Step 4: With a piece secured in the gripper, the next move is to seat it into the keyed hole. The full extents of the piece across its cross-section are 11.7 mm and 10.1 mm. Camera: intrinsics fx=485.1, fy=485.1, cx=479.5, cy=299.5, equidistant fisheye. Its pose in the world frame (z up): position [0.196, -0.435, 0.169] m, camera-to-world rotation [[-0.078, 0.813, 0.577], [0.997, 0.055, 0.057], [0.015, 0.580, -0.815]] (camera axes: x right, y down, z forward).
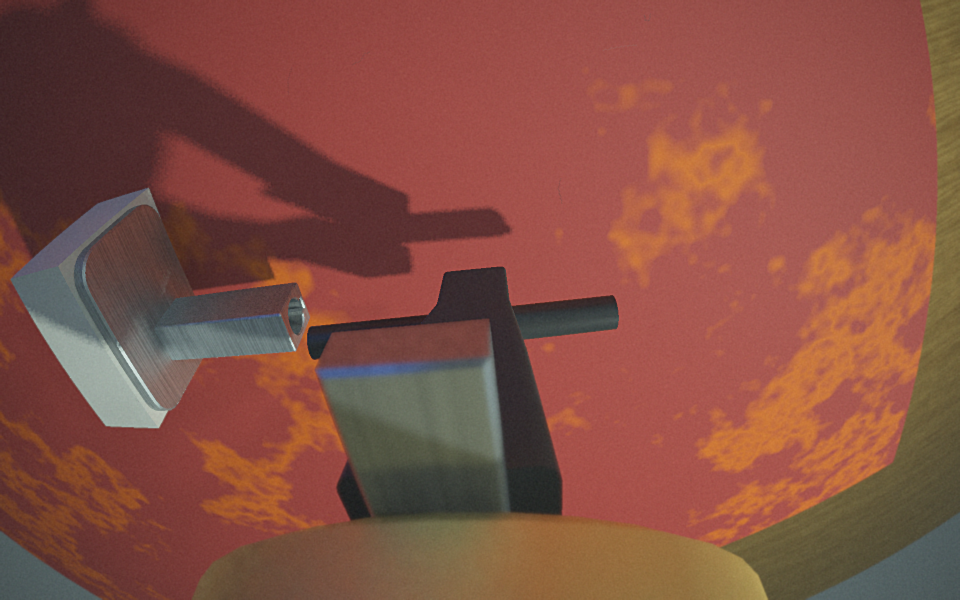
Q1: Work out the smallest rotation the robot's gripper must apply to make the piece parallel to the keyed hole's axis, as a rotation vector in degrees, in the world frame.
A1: [2, 0, 2]
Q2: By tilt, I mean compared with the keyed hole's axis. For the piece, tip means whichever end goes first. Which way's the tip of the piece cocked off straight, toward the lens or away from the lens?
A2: Toward
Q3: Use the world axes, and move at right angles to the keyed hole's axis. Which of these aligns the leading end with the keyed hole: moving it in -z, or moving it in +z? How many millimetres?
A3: -z, 13.4 mm
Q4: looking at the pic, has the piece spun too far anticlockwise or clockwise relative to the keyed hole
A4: clockwise
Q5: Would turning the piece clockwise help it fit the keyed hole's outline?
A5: No.
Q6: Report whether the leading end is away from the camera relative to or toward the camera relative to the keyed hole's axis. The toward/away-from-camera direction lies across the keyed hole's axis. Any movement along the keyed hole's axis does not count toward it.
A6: Toward
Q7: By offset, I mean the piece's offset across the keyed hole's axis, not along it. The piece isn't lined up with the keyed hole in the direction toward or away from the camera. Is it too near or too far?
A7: Too near
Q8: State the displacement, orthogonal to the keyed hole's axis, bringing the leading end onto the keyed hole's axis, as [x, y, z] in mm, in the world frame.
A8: [-0.9, -0.2, -13.4]
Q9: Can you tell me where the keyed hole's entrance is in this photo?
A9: (296, 316)
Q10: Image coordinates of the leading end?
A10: (312, 343)
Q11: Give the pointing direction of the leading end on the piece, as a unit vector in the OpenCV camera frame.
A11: [-0.99, 0.10, 0.00]
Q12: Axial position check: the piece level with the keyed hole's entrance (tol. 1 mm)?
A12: No
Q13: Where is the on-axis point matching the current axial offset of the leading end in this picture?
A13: (322, 313)
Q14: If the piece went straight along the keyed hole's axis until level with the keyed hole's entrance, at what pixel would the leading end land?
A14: (285, 345)
